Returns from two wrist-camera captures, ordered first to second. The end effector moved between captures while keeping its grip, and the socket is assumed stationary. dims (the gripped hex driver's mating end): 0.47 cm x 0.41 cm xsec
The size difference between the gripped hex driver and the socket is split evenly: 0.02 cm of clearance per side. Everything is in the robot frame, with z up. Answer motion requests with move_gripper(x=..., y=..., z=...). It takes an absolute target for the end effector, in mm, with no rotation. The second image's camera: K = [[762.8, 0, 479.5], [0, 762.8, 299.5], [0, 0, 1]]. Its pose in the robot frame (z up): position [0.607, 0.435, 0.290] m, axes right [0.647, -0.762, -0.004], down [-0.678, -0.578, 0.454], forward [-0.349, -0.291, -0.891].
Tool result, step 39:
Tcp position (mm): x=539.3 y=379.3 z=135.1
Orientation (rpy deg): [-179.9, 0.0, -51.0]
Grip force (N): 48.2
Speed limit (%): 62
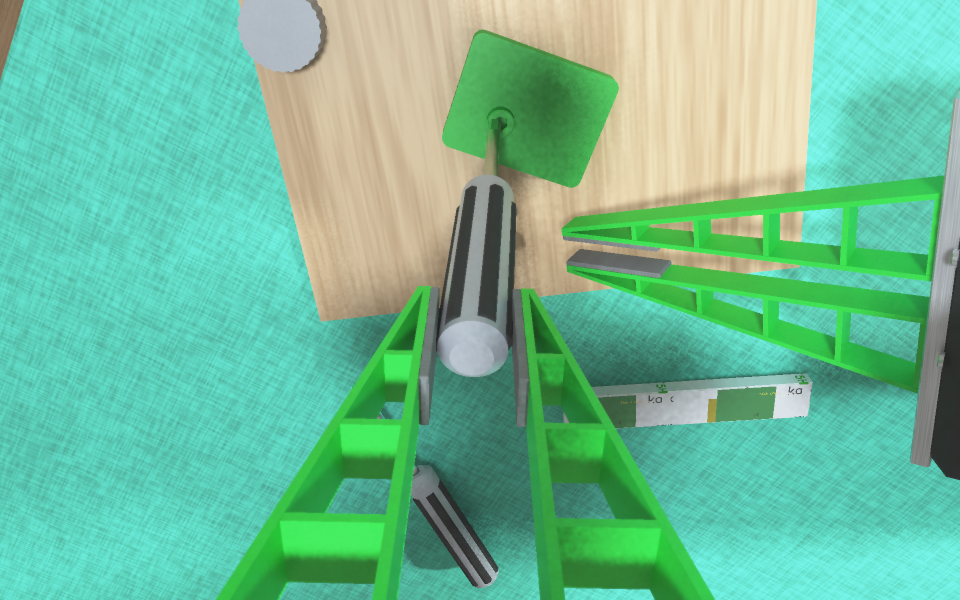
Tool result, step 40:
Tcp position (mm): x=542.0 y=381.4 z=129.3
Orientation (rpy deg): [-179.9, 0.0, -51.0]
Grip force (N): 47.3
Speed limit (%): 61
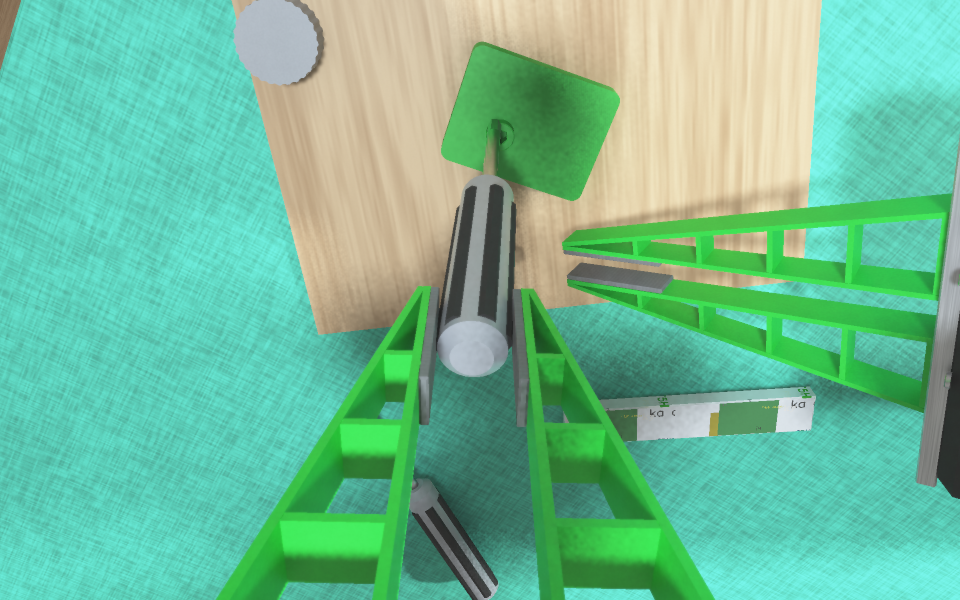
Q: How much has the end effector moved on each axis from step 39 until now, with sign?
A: x=2.7 y=2.1 z=-5.8
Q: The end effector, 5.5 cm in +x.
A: move_gripper(x=597.0, y=381.4, z=129.3)
